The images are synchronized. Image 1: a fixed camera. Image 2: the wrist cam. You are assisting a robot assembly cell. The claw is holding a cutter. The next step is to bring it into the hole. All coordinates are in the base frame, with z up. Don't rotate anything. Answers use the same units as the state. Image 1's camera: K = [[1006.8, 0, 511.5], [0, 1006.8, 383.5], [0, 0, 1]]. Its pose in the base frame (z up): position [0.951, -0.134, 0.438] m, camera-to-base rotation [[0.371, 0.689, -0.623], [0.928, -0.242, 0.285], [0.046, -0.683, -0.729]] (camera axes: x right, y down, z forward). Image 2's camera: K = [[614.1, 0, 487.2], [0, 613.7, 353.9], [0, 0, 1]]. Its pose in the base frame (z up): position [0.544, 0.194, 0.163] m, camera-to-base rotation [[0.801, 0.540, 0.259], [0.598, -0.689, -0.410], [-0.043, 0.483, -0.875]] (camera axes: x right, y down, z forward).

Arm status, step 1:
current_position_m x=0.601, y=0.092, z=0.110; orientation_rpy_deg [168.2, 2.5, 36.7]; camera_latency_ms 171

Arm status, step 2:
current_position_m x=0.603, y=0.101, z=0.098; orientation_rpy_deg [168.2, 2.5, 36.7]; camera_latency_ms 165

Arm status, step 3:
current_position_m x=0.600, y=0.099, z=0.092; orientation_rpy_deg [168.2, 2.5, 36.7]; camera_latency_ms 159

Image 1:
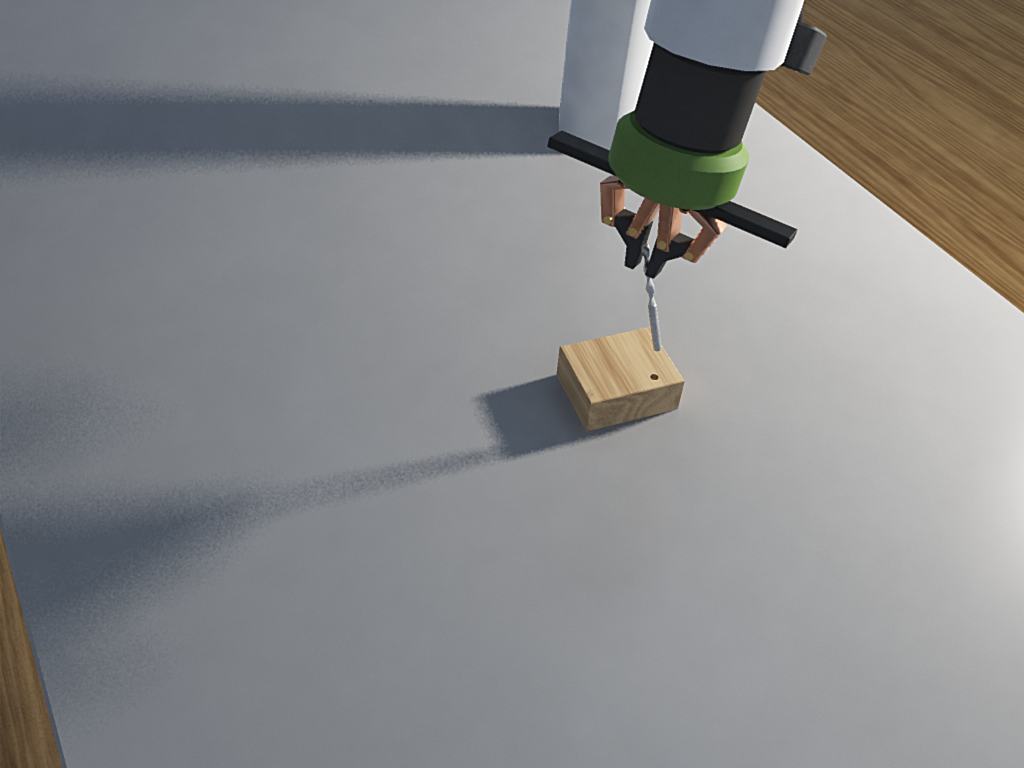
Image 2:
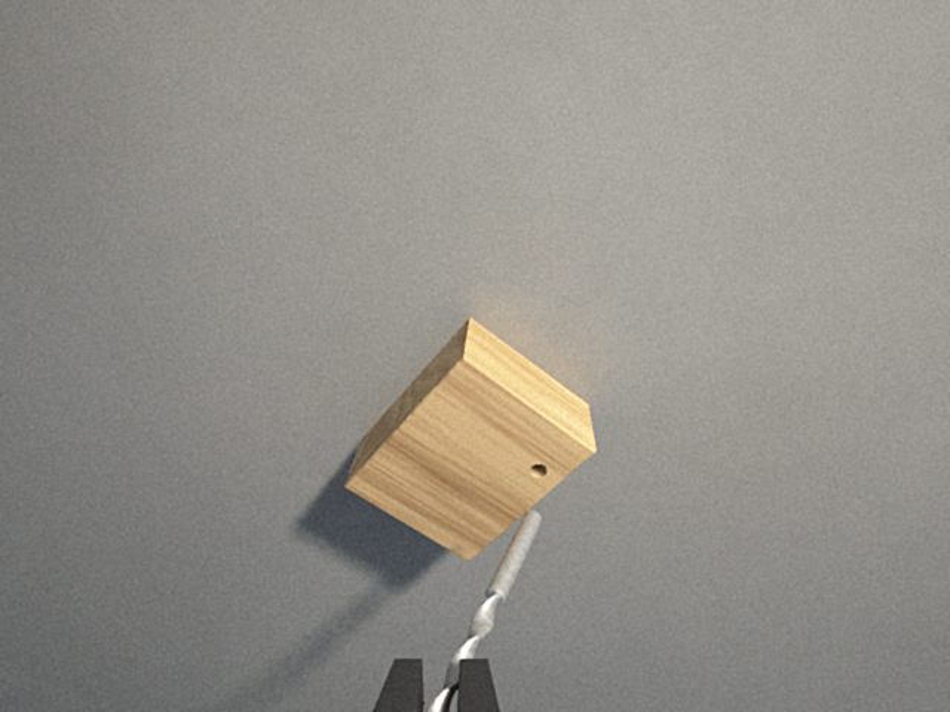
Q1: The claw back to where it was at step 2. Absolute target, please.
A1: x=0.603, y=0.101, z=0.098

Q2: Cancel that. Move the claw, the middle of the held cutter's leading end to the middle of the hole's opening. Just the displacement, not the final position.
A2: x=0.002, y=0.000, z=-0.020

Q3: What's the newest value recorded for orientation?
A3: [168.2, 2.5, 36.7]

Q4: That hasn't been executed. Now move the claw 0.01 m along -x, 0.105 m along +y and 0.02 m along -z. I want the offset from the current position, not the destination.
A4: x=-0.010, y=0.105, z=-0.020
